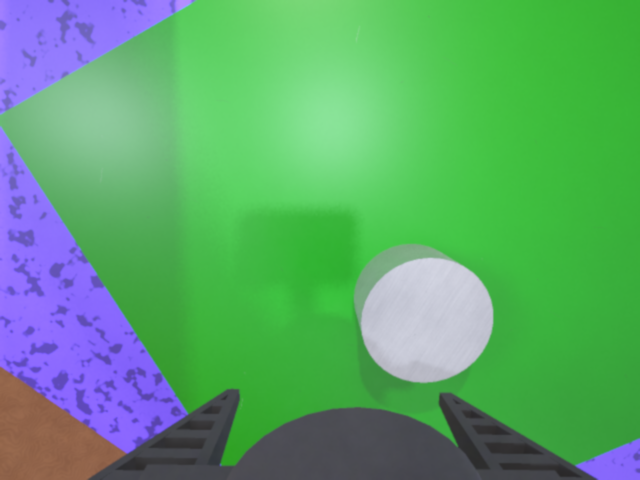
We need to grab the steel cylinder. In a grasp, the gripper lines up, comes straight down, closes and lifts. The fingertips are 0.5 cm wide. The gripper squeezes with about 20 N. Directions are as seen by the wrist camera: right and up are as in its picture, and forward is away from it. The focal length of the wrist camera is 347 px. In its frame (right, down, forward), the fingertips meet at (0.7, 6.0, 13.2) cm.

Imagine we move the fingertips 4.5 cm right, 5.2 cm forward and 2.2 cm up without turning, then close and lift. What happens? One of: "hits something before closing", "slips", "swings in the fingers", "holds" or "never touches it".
holds
